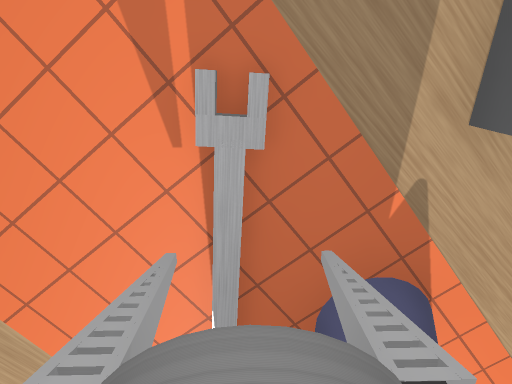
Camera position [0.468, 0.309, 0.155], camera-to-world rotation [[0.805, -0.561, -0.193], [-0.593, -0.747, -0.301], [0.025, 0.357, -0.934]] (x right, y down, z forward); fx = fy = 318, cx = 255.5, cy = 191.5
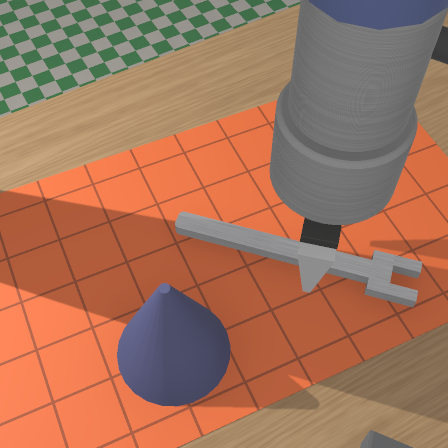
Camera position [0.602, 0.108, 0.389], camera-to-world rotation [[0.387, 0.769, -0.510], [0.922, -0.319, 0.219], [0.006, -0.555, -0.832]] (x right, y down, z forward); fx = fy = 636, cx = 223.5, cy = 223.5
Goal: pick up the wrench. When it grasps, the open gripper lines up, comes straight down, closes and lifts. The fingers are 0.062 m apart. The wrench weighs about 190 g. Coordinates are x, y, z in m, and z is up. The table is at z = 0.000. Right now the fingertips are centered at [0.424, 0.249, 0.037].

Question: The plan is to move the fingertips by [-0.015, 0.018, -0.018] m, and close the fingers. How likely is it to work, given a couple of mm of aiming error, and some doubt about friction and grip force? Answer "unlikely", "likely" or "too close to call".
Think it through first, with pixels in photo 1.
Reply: Open fingertips: [134, 226] and [265, 224]
Their height above the table: 0.019 m
Way in: clear.
Between the pads: nothing. They close 0.011 m short of it.
Answer: unlikely
